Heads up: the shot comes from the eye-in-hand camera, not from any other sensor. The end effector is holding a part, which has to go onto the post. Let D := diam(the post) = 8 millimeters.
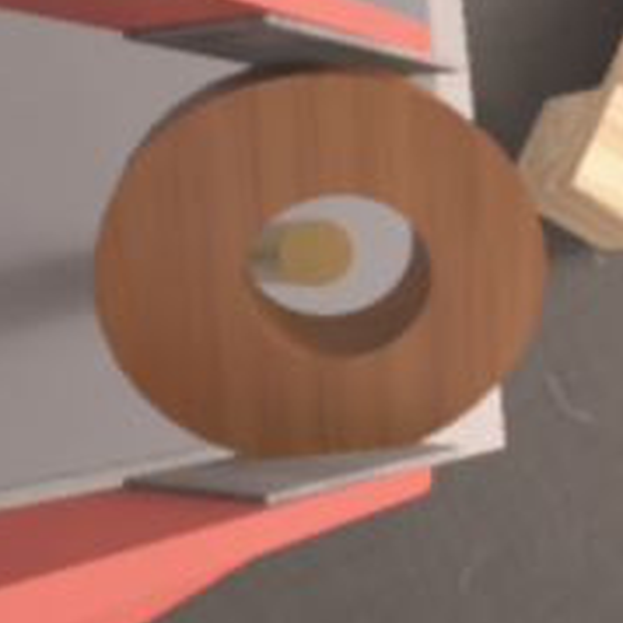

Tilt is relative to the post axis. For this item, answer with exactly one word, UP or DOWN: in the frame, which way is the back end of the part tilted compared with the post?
DOWN
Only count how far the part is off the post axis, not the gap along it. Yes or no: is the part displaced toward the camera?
Yes
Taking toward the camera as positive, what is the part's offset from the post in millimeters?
2 mm
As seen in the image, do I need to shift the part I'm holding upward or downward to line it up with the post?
downward
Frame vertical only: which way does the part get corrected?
Toward the bottom
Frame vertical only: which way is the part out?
Toward the top
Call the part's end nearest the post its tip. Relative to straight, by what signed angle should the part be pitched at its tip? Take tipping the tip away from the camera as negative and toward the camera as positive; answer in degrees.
+15°
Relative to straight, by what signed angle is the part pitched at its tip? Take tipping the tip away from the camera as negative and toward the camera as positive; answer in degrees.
-15°
